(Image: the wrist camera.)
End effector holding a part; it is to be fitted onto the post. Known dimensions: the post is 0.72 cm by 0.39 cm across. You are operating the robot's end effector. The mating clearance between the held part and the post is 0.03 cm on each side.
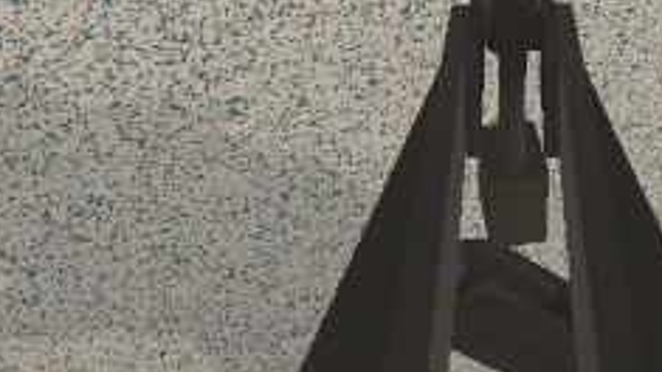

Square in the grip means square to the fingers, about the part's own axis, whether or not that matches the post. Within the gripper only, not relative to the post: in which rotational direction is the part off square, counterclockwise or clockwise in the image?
Counterclockwise
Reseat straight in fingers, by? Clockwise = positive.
+11°
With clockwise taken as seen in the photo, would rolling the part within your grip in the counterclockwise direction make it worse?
Yes
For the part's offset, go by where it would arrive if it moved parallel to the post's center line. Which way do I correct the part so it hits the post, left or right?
left
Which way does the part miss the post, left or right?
right
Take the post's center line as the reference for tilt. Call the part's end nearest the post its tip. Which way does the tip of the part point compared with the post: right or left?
Right
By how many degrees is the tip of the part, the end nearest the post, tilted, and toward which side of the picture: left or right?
12° to the right
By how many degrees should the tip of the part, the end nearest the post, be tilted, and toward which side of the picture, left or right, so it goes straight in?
12° to the left
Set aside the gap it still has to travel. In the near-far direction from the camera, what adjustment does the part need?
Move it nearer the camera.
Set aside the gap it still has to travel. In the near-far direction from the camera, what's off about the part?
It's too far from the camera.
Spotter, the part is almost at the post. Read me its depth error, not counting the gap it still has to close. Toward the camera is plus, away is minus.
-3.4 mm
